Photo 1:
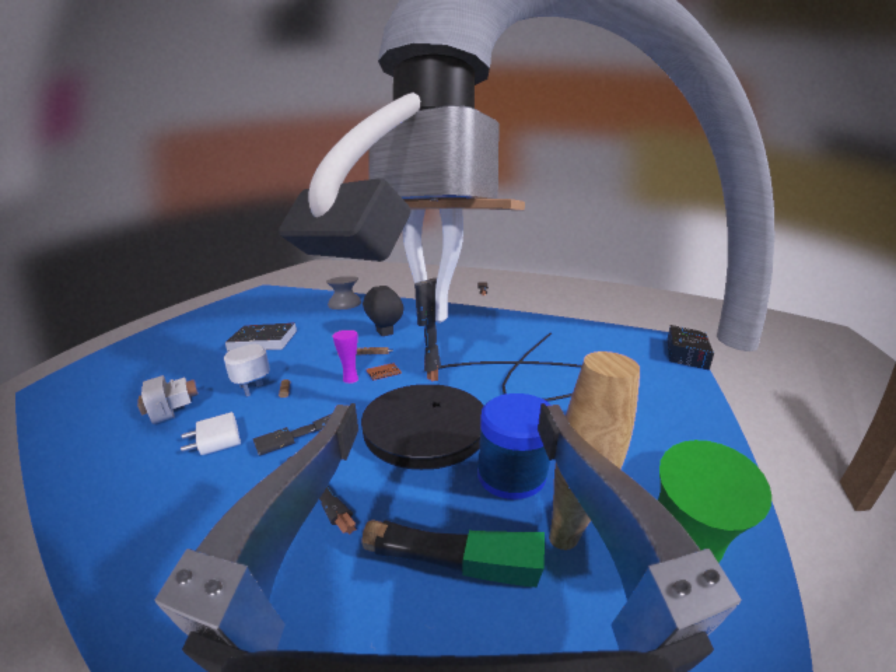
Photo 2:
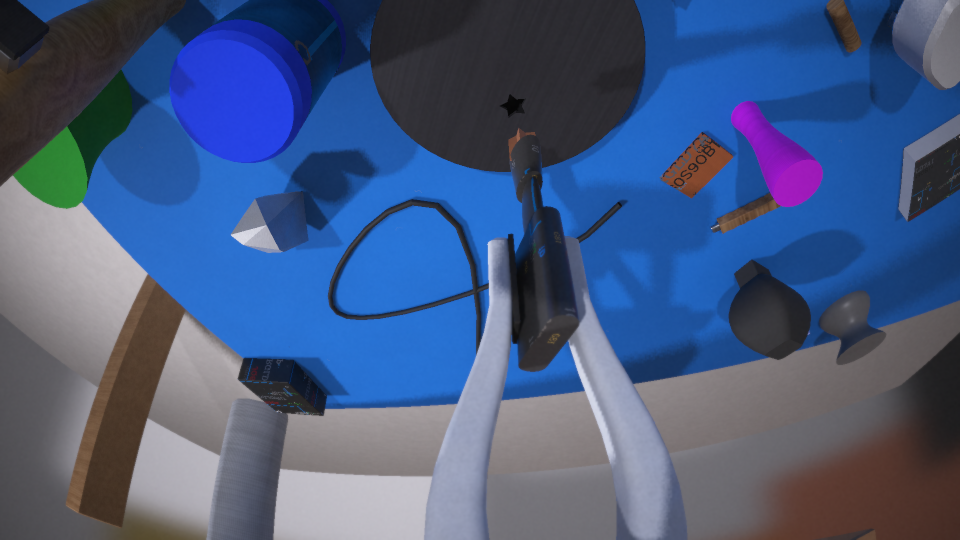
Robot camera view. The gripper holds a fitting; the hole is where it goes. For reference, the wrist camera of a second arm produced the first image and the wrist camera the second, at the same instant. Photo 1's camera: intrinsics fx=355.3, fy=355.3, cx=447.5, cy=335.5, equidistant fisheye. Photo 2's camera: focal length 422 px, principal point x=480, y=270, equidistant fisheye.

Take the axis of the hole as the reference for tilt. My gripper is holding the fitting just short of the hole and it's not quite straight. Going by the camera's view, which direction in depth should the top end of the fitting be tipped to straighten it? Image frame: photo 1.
Away from the camera
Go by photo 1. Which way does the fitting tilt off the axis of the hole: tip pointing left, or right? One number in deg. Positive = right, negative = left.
+1.7
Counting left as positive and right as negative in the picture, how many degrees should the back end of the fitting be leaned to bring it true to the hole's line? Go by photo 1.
-1.7°
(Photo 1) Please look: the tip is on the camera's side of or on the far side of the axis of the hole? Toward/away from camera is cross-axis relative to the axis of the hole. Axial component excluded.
far side
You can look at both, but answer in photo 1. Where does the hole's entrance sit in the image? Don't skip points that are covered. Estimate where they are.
x=435, y=404
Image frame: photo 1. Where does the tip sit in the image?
x=433, y=378
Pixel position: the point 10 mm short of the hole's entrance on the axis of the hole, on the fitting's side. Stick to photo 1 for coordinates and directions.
x=435, y=393
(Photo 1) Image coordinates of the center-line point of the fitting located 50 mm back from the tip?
x=429, y=320
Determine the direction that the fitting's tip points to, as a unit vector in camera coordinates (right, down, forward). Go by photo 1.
[0.03, 0.90, 0.44]
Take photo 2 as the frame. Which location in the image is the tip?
x=522, y=139
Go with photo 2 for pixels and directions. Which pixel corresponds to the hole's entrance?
x=513, y=106
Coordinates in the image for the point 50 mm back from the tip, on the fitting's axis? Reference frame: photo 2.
x=536, y=241
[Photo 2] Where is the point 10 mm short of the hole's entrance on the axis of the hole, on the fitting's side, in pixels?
x=515, y=119
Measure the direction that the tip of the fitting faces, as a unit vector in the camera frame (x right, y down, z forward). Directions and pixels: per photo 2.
[0.02, -0.73, 0.69]
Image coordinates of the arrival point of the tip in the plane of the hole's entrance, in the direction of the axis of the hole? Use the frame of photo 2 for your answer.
x=517, y=105
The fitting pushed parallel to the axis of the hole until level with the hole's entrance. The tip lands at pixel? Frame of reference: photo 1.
x=434, y=403
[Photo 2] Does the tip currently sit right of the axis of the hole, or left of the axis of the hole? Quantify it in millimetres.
right, 1.5 mm
